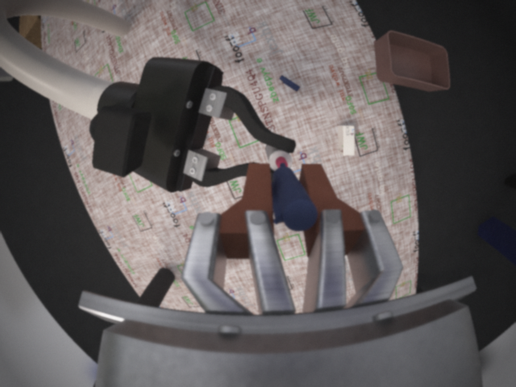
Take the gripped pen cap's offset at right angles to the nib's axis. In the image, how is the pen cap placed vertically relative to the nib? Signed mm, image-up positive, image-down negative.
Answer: -1.1 mm

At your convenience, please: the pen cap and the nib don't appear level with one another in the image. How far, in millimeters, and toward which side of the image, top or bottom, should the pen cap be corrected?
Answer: Toward the top, 1.1 mm

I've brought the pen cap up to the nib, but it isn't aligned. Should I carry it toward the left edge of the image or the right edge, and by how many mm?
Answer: The right edge, 1.8 mm
